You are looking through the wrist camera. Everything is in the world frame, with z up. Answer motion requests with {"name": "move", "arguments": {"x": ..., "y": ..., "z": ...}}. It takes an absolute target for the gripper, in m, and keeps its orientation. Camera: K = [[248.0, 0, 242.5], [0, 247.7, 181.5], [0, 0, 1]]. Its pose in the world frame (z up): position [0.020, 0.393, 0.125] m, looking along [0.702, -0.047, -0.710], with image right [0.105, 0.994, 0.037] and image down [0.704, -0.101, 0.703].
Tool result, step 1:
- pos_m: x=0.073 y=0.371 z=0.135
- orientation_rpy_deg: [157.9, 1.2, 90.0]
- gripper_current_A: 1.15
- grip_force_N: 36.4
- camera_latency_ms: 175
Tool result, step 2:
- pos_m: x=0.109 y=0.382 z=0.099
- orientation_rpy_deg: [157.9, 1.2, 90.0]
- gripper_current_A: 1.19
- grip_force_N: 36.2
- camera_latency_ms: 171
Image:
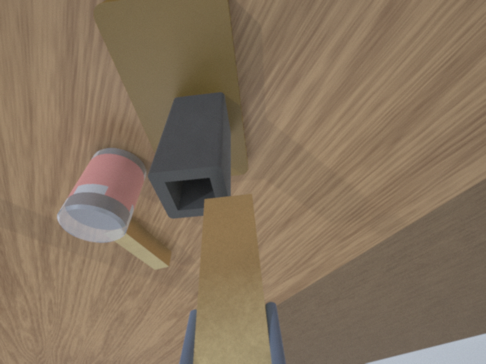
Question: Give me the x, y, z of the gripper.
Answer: x=0.109 y=0.382 z=0.099
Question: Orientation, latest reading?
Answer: [157.9, 1.2, 90.0]
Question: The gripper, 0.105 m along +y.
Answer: {"name": "move", "arguments": {"x": 0.109, "y": 0.487, "z": 0.099}}
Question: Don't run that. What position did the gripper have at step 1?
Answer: x=0.073 y=0.371 z=0.135
